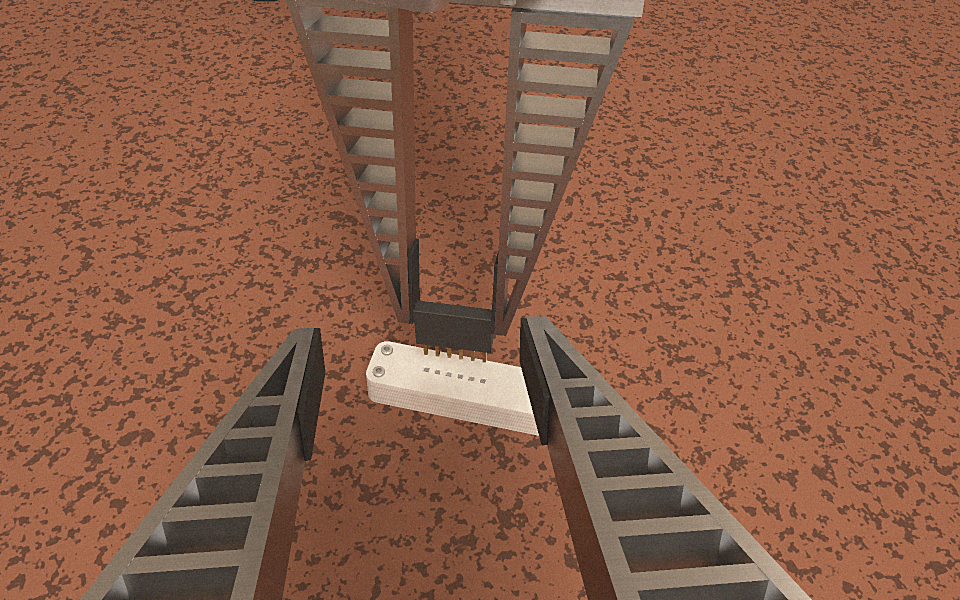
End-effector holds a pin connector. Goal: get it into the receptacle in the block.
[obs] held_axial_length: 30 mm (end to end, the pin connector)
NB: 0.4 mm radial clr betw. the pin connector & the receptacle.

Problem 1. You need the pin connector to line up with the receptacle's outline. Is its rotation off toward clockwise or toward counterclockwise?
It's off toward counterclockwise.
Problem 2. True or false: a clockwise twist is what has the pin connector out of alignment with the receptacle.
False
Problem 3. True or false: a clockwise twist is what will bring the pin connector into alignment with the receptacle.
True
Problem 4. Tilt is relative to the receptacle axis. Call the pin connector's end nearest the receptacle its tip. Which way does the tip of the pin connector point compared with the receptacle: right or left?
Right
